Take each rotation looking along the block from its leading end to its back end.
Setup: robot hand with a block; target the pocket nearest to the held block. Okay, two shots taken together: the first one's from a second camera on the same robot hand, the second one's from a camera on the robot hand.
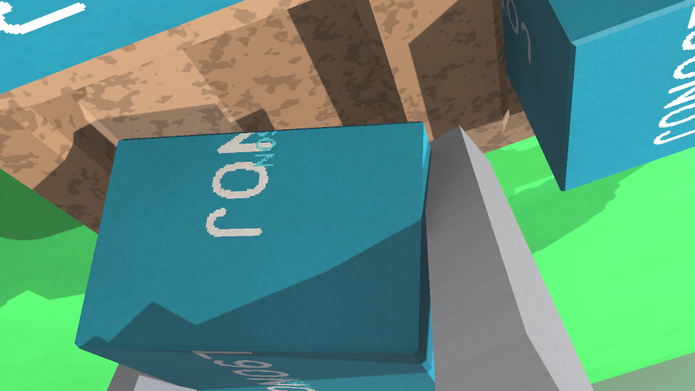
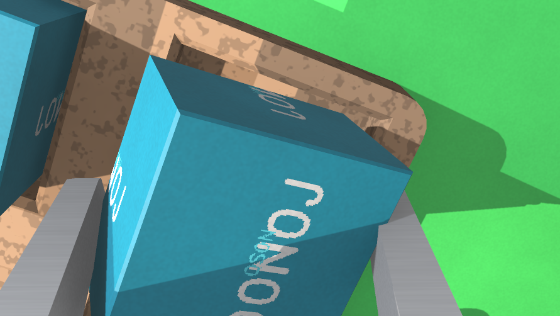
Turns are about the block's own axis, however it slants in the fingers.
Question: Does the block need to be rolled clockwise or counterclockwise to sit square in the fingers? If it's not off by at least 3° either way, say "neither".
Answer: Clockwise
